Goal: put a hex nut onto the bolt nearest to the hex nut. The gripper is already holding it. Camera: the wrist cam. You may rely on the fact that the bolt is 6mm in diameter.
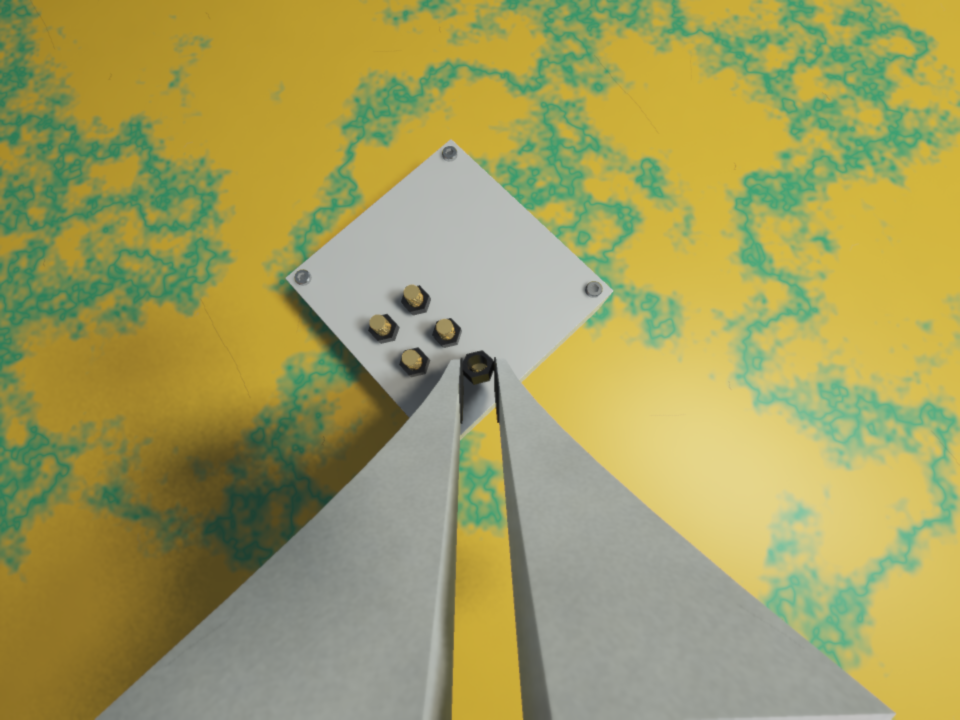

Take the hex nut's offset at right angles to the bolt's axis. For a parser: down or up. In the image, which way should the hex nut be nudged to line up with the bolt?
up

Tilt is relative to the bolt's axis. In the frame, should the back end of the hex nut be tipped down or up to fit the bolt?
down

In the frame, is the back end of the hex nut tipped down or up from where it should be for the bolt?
up

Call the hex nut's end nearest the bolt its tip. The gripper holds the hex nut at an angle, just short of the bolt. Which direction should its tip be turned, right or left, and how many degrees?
Left, 6 degrees

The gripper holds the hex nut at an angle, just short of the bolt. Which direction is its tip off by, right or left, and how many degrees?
Right, 6 degrees

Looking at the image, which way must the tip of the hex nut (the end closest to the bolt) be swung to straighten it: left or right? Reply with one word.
left
